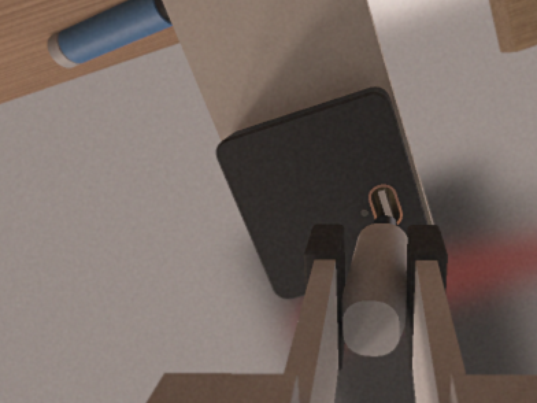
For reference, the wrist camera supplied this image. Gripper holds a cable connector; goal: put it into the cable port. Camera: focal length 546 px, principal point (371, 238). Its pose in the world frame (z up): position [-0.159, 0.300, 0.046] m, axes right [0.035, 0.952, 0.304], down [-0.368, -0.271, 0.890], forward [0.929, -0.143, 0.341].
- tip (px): (385, 235)
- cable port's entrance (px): (385, 206)
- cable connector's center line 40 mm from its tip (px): (372, 317)
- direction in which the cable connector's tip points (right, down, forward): [0.08, -0.38, 0.92]
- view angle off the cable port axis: 18.2°
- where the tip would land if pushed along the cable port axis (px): (385, 215)
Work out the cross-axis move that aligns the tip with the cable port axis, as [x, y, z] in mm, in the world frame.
[0.0, 0.8, -2.6]
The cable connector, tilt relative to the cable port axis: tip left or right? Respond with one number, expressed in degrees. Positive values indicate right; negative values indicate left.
2.6
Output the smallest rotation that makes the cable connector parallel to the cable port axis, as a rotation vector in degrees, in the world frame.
[0, 0, -3]
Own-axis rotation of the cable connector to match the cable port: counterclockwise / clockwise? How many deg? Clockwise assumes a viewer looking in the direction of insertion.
counterclockwise, 17.7°
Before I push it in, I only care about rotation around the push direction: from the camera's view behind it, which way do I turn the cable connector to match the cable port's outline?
Counterclockwise
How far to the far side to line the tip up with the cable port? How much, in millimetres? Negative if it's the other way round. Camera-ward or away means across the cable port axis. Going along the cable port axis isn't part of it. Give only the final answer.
-2.7
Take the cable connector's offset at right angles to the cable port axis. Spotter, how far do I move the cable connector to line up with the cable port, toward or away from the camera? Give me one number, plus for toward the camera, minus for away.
+2.7 mm
